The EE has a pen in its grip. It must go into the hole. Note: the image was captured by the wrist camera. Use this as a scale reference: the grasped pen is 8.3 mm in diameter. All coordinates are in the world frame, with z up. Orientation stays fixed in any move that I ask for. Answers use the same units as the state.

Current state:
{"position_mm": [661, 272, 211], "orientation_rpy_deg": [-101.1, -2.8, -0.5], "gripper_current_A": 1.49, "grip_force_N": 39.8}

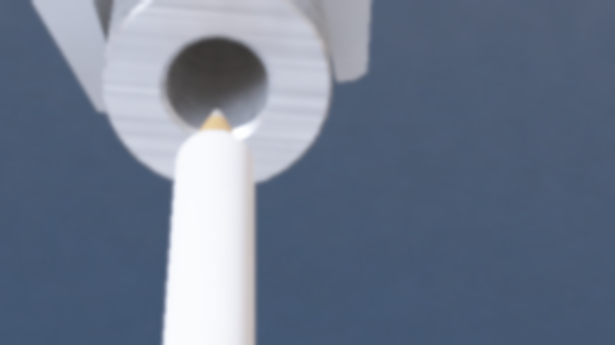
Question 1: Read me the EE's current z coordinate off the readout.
211

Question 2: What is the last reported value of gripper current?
1.49 A
